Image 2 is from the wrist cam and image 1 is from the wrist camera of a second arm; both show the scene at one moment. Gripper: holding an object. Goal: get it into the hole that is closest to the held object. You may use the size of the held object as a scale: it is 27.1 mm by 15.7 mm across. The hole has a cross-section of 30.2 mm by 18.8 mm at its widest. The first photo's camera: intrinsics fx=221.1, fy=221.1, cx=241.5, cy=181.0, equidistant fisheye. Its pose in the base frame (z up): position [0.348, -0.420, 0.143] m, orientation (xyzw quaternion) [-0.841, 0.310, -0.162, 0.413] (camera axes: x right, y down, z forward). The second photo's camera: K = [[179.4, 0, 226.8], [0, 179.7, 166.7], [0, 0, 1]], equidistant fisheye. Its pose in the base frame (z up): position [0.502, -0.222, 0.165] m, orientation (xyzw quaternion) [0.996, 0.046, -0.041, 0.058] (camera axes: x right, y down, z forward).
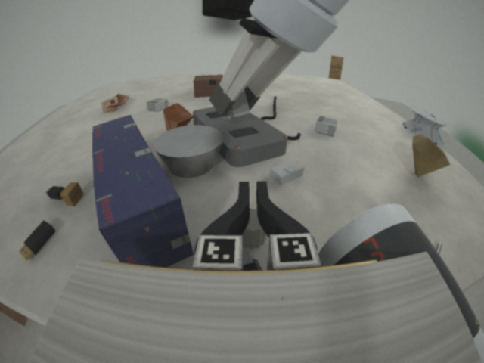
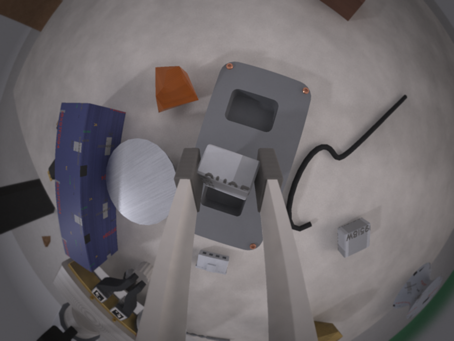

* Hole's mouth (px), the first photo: [243, 131]

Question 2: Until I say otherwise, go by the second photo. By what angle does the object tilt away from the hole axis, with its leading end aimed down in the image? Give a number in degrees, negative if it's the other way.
24.3

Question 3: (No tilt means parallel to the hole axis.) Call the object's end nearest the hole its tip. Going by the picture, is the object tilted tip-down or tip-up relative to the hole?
tip-down

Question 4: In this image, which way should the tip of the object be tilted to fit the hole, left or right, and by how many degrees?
Right, 2.8 degrees
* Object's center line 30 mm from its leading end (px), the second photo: [228, 166]
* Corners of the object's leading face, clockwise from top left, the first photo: [224, 120], [244, 115], [249, 114], [228, 119]
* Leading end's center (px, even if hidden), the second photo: [229, 181]

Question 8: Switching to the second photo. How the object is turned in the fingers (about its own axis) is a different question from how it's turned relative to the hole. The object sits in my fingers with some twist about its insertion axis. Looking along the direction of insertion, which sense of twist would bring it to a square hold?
Counterclockwise
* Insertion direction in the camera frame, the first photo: [-0.02, 0.80, 0.61]
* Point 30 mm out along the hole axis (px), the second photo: [217, 214]
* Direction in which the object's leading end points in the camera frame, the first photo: [0.25, 0.92, 0.30]

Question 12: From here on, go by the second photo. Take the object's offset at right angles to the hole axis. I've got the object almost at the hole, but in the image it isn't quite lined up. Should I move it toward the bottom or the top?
bottom

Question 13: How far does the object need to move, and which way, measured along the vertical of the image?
15 mm toward the bottom
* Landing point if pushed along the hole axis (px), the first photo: [237, 126]
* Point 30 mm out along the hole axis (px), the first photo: [244, 105]
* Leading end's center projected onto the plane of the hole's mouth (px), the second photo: [230, 178]
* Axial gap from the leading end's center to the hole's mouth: 11 mm
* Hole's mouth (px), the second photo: [223, 199]
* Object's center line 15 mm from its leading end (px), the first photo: [233, 104]
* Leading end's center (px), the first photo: [237, 117]
